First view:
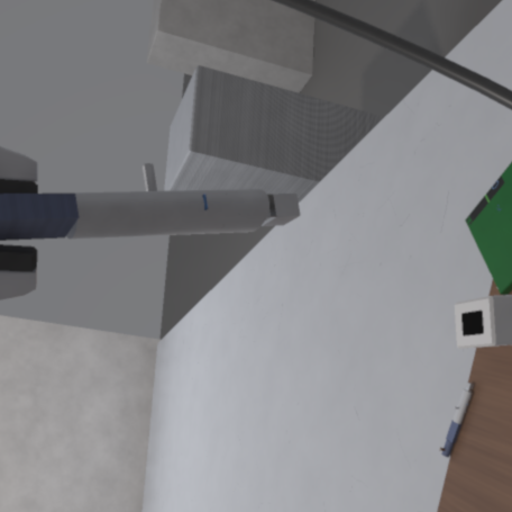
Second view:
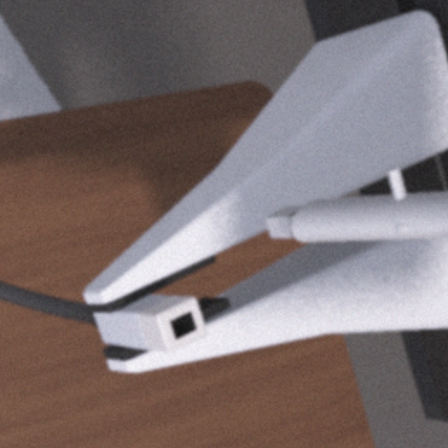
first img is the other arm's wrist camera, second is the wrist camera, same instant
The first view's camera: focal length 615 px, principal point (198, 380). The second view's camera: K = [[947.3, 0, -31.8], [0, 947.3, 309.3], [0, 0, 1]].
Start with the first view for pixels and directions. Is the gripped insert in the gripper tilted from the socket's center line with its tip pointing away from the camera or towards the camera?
away
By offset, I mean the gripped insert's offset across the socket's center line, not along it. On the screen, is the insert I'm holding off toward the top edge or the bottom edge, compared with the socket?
top
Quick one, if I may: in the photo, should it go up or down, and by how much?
Down, 17.4 mm
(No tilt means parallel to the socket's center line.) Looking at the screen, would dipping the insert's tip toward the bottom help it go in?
Yes
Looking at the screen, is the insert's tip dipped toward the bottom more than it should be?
No
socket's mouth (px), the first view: (472, 323)
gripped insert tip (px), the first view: (290, 209)
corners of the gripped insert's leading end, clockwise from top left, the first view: (281, 203), (297, 193), (301, 216), (284, 225)
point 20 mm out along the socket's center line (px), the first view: (357, 330)
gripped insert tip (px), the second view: (277, 222)
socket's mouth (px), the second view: (183, 325)
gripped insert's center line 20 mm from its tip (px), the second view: (402, 216)
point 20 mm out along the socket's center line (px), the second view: (255, 333)
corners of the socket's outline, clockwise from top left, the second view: (169, 321), (191, 310), (197, 329), (175, 340)
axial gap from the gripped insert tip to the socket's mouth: 30.3 mm
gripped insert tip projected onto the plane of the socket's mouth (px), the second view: (162, 229)
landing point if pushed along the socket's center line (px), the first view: (474, 208)
